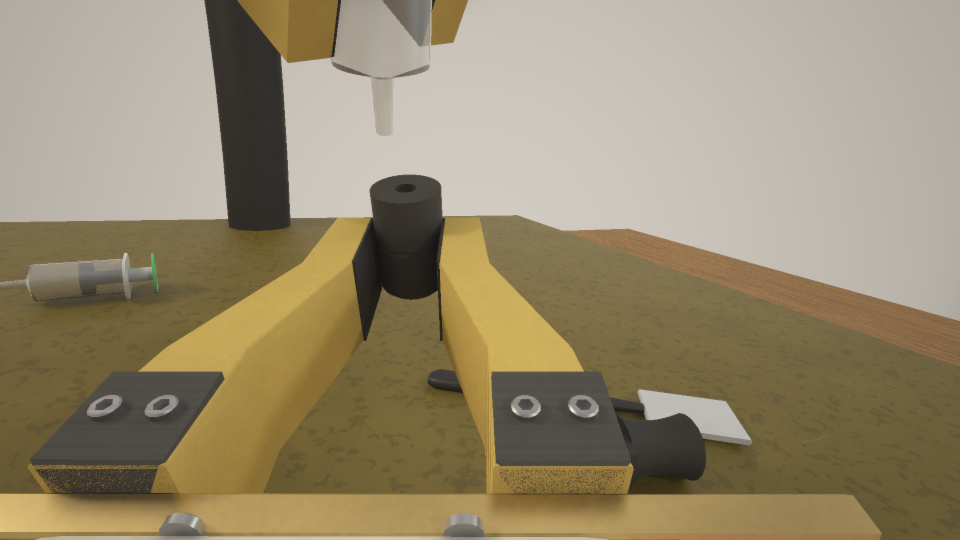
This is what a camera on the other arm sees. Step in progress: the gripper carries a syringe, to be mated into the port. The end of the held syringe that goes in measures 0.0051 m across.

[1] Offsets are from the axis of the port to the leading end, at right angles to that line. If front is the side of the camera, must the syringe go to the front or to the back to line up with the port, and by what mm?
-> To the back, 1.3 mm.

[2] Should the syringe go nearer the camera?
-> No

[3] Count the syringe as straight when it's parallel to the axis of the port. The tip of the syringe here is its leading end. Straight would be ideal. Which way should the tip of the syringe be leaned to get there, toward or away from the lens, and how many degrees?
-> Toward the lens, 5.3°

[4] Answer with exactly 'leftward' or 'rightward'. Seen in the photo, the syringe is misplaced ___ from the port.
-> leftward

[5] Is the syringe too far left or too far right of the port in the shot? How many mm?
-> Left, 4.1 mm

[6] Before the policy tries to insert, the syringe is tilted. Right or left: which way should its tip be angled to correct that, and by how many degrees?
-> Right, 3.5 degrees
